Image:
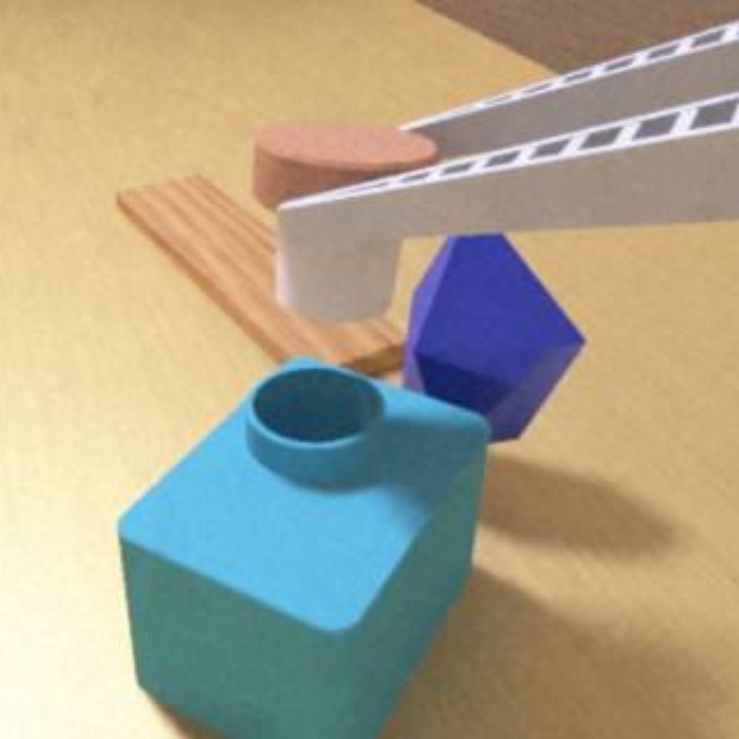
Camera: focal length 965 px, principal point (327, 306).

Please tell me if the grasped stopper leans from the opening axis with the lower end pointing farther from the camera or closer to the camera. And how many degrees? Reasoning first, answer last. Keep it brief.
If it were straight, the grasped stopper would be seen about 60° from end-on
It's seen about 67° from end-on
Its back end leans 67 - 60 = 7° farther from the camera, so its lower end points closer to the camera
=> 7° closer

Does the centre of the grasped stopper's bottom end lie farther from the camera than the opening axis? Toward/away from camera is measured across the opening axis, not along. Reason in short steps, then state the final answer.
Lower end at (334, 298), opening at (315, 403)
Gap along the axis ≈ 21.5 mm
Pushed straight in, it lands at (331, 380)
Its miss has a component of 23.4 px farther from the camera
Scale that way ≈ 2.64 px/mm
Offset = 23.4 / 2.64 = 8.9 mm
=> Yes

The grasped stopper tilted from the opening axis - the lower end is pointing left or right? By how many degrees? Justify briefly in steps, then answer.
Lower end at (334, 298)
30 mm back along its center line: (346, 163)
If it were straight, that would be at (337, 169)
The difference has a component of 8.5 px right
At about 4.96 px/mm, that's 8.5 / 4.96 = 1.7 mm
Its back end leans asin(1.7 / 30) = 3° that way, so its lower end points left
=> 3° left

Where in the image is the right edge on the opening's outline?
(378, 404)

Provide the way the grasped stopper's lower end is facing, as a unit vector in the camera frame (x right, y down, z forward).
[-0.08, 0.92, 0.39]

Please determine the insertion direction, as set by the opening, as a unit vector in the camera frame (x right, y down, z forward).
[-0.02, 0.86, 0.51]
